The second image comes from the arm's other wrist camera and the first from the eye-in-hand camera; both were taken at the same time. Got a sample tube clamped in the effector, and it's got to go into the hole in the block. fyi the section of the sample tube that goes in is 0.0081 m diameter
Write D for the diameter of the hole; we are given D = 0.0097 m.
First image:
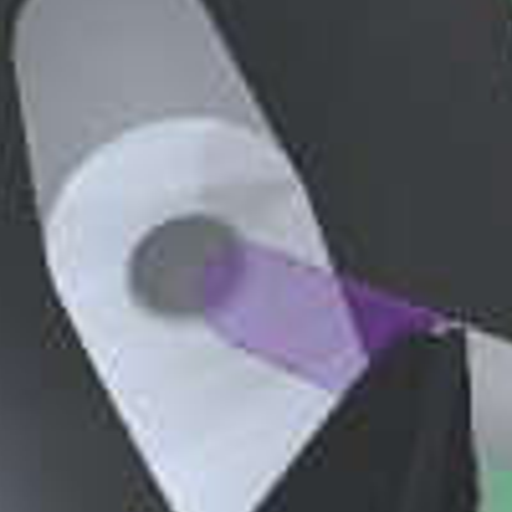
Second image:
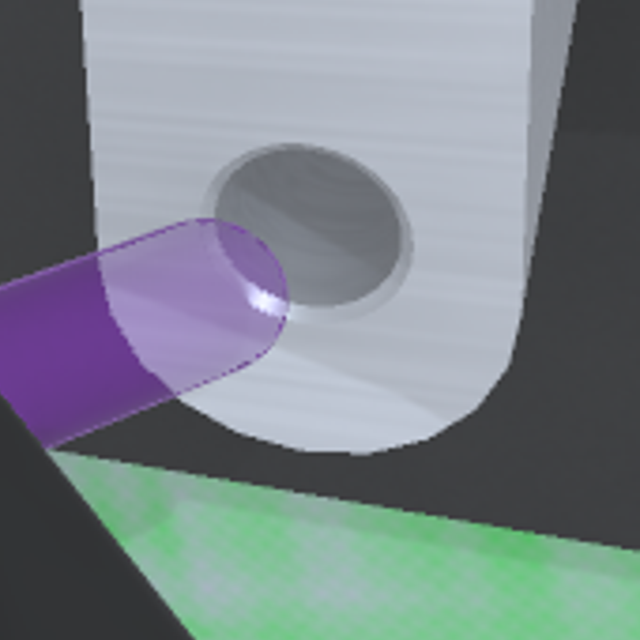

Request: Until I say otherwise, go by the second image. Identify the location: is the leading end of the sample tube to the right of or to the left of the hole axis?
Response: Left
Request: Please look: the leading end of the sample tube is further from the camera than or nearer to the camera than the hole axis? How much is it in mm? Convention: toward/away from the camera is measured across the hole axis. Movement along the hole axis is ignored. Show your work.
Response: The second image: tip at [261, 275], hole at [303, 235]
The first image: tip at [212, 279], hole at [190, 271]
Let g be the gap along the axis, d the offset away from the second image's camera, and s the offset to the right in the second image
s ≈ -1.2 mm
In the second image it looks 2.7 mm out along the axis: 0.52 g + 0.85 d + 0.01 s = 2.7
In the first image it looks 1.2 mm out along the axis: 0.55 g - 0.8 d - 0.23 s = 1.2
Solving: g = 3.3 mm, d = 1.1 mm
Answer: 1.1 mm further
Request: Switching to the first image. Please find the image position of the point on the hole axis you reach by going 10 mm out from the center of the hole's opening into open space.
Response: [216, 340]
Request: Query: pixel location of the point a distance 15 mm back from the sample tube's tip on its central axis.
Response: [357, 342]
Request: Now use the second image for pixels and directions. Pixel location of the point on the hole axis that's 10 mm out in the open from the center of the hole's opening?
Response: [265, 334]
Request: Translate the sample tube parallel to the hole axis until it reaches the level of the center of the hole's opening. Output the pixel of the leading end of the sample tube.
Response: [274, 244]
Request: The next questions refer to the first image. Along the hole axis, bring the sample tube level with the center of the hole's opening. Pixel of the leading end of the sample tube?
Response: [204, 257]
